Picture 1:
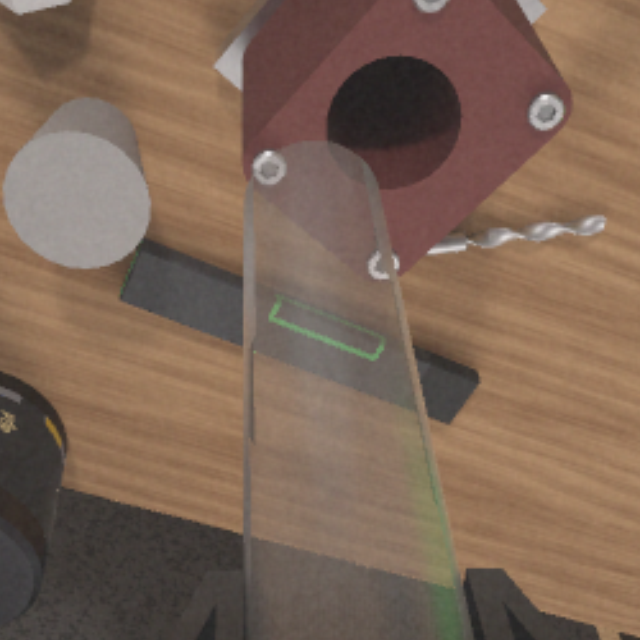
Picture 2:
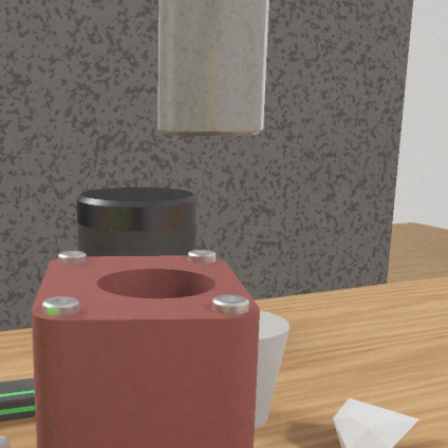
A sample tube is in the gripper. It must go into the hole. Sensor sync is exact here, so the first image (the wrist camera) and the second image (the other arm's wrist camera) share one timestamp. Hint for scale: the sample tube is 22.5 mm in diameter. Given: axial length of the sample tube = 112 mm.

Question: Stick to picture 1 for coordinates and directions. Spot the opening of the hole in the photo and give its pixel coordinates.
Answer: [393, 125]
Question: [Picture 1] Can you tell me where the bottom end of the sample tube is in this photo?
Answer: [311, 204]
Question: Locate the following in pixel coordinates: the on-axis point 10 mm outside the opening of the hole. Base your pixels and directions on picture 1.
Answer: [399, 148]
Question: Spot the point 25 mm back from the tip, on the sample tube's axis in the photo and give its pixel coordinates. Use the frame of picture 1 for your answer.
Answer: [319, 284]
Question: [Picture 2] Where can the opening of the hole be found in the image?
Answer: [156, 282]
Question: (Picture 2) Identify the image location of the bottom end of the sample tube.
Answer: [209, 133]
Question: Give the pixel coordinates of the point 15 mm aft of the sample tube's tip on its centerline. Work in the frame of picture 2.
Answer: [211, 61]
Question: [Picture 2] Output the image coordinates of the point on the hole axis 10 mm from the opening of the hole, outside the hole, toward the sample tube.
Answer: [156, 235]
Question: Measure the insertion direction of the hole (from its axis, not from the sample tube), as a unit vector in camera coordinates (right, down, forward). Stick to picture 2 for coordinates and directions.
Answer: [0.01, 0.97, 0.25]
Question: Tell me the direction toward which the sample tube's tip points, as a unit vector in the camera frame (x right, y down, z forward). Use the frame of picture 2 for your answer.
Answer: [0.01, 0.97, 0.25]
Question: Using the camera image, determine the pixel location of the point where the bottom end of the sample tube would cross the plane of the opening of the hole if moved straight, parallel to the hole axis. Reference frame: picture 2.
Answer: [206, 269]
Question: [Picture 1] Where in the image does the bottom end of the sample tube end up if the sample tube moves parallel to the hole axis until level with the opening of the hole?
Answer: [303, 128]
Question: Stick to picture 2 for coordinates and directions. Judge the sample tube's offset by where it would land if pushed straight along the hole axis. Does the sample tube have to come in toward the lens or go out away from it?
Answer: in
